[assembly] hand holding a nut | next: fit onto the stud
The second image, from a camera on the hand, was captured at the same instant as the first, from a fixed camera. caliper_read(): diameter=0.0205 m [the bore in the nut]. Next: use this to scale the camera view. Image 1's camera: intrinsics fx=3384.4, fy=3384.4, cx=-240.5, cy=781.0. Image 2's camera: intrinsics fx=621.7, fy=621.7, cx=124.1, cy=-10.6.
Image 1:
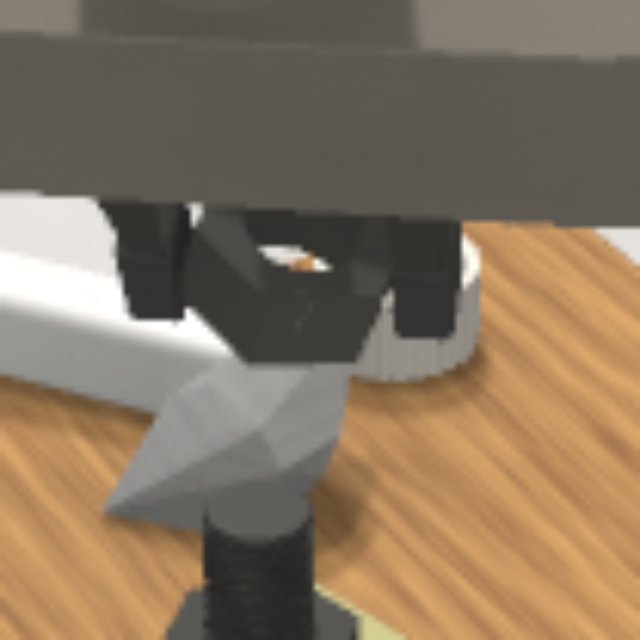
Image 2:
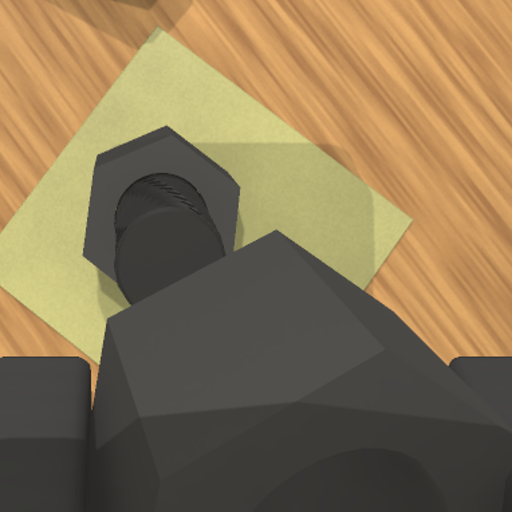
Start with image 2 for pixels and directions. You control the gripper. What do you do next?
Swing the nut's tail end 10° left and 18° closer to the camera, pivoting on its leading end. Shift the nut 4.5 mm left and 0.6 mm farther from the camera. Then push it straight on.
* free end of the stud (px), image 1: [258, 509]
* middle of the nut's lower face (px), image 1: [283, 292]
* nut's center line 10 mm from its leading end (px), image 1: [296, 252]
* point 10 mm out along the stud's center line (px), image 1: [258, 461]
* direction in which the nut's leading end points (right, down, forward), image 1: [-0.08, 0.55, 0.83]
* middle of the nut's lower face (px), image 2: [242, 394]
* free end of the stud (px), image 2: [171, 265]
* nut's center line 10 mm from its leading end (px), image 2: [290, 483]
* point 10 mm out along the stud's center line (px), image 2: [175, 287]
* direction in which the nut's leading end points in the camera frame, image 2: [-0.25, -0.16, 0.96]
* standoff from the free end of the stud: 43.2 mm
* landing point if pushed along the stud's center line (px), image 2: [195, 254]
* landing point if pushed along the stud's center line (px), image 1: [283, 505]

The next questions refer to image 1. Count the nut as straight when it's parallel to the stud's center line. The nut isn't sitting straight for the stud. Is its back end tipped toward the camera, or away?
Toward
